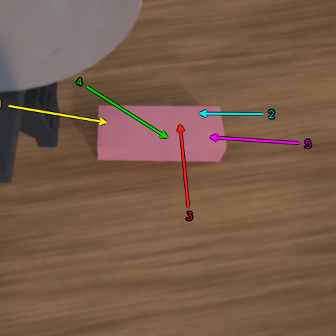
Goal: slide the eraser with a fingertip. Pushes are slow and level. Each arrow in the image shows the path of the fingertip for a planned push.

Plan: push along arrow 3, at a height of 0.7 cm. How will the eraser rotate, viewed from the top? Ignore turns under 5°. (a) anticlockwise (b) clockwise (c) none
a
